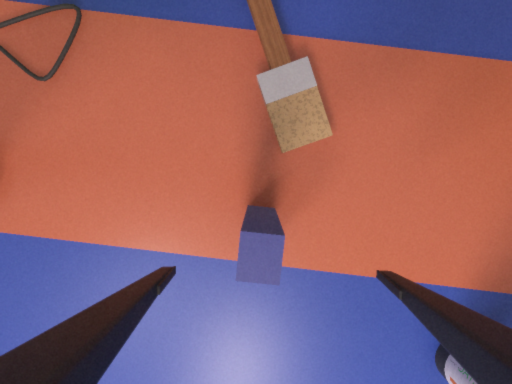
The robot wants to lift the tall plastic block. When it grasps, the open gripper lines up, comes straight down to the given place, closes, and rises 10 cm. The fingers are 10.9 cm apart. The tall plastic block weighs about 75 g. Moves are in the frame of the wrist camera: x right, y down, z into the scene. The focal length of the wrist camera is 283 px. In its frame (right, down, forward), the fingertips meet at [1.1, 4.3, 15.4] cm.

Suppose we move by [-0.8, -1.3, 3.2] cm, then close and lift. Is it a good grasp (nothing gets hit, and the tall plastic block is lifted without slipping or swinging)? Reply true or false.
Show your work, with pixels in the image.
Open fingertips: [177, 237] and [343, 240]
Their height above the table: 8.5 cm
Way in: clear.
The fingers overlap it by 2.1 cm from their tips.
Width at the pads: 2.6 cm
Once gripped, the pads press on it about 5° from head-on.
Weight: about 75 g
Center of mass: [259, 235], 0.6 cm horizontally from the middle of where it's gripped
The pads can hold that.
Answer: true

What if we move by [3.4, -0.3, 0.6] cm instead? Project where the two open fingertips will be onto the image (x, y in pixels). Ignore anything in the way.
[239, 262] and [432, 266]

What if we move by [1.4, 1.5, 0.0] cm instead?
[201, 297] and [401, 301]

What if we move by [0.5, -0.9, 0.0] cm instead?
[184, 253] and [384, 257]

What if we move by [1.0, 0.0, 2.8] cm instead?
[204, 257] and [373, 260]
